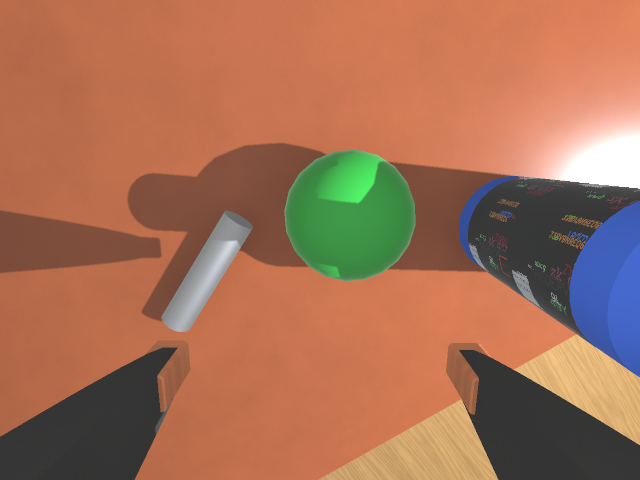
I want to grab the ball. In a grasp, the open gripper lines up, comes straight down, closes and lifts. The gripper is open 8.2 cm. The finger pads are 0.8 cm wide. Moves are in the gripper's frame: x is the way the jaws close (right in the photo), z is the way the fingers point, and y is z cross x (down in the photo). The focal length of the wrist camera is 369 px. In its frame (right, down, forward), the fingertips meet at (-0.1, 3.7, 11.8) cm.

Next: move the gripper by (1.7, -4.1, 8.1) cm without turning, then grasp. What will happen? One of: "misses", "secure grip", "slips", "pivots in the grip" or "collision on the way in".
secure grip
